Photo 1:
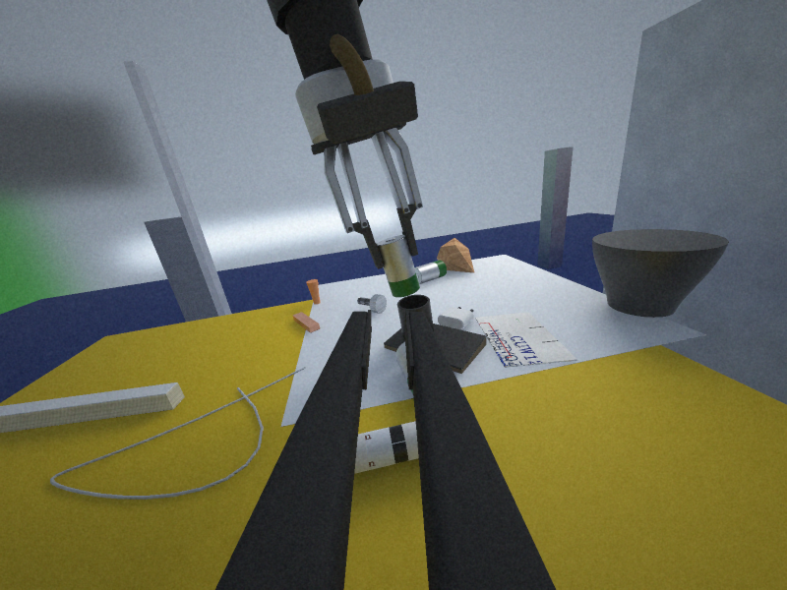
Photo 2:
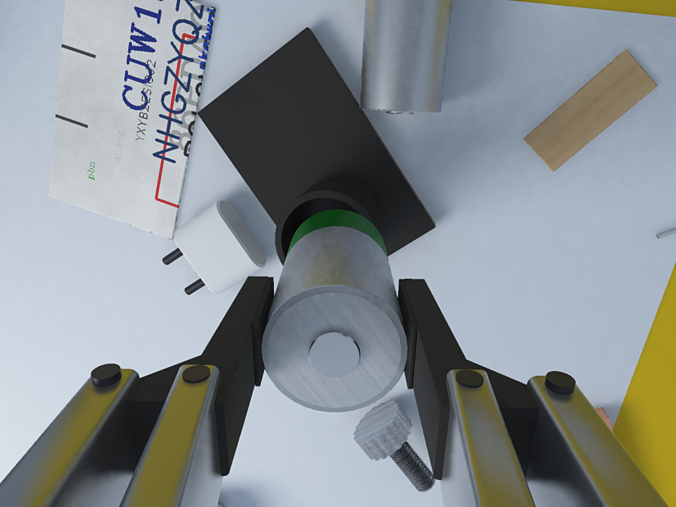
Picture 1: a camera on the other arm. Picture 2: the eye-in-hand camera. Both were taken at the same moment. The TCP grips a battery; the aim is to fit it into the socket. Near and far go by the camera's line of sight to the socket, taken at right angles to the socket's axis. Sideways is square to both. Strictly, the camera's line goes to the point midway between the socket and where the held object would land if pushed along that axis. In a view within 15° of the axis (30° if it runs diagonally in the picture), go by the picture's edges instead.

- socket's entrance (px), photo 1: (413, 301)
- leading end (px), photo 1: (406, 291)
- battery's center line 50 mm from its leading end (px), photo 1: (393, 249)
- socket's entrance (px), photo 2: (325, 242)
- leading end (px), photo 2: (337, 255)
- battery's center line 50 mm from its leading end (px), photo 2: (335, 328)
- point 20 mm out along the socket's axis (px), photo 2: (316, 256)
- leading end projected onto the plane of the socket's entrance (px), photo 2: (342, 244)
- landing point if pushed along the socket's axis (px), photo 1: (408, 303)
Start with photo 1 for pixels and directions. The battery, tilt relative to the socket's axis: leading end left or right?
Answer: right
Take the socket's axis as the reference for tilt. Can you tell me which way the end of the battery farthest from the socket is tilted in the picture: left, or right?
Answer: Left
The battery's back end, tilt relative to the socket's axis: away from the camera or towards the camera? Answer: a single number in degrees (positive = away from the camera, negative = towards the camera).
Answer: 3
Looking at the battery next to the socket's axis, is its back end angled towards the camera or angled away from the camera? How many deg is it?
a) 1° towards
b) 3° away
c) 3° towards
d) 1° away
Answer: b
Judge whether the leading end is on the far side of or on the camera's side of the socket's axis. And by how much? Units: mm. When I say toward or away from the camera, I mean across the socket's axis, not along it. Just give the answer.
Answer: camera's side, 1.1 mm
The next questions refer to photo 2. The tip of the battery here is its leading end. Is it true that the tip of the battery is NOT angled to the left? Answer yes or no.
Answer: no
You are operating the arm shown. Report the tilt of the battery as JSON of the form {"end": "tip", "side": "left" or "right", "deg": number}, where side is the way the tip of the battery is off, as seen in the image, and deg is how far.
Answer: {"end": "tip", "side": "left", "deg": 8}
